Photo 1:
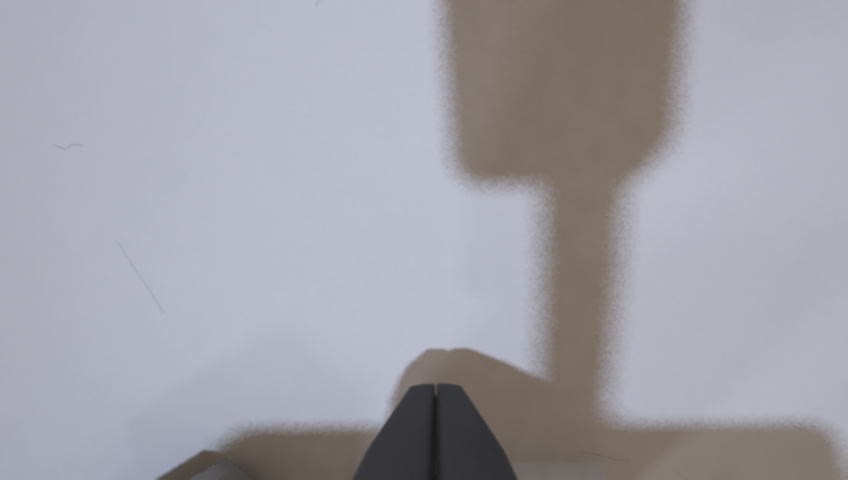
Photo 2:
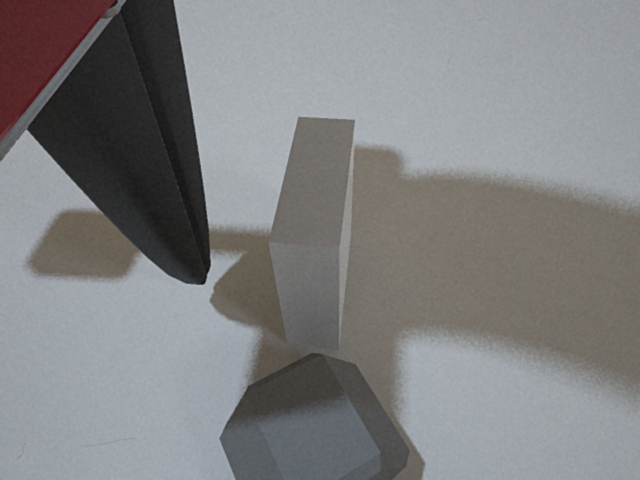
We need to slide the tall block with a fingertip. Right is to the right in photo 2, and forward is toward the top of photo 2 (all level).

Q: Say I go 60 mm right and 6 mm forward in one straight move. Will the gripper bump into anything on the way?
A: Yes
